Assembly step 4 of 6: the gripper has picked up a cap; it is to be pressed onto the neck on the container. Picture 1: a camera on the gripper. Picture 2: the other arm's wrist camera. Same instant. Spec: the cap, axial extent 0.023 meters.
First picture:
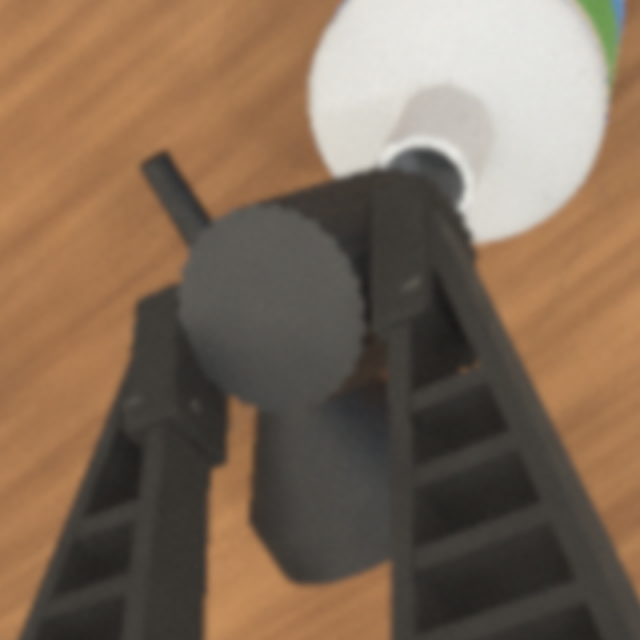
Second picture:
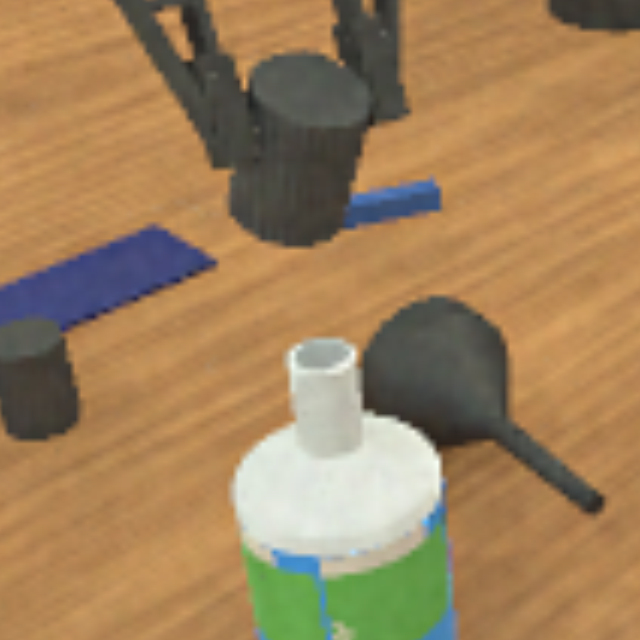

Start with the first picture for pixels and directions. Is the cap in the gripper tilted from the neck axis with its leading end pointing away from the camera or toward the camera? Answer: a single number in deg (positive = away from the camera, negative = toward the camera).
+6
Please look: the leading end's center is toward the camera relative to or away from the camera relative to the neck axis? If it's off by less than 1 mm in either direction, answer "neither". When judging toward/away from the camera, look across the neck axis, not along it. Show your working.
The first picture: leading end at (390, 261), neck at (422, 185)
The second picture: leading end at (286, 209), neck at (321, 355)
Let g be the gap along the axis, d the offset away from the first picture's camera, and s the offset to the right in the first picture
s ≈ 0.0 mm
In the first picture it looks 7.7 mm out along the axis: 0.41 g + 0.91 d = 7.7
In the second picture it looks 23.2 mm out along the axis: 0.84 g + 0.48 d + 0.24 s = 23.2
Solving: g = 30.7 mm, d = -5.4 mm
Answer: toward
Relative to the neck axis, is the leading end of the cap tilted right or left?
right
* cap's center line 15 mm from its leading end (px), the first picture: (314, 291)
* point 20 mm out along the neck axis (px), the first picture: (391, 260)
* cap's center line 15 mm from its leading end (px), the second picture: (302, 132)
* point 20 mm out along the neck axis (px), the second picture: (306, 251)
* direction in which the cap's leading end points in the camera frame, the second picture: [-0.31, 0.69, 0.66]
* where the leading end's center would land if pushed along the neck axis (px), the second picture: (309, 371)
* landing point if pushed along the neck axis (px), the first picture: (438, 146)
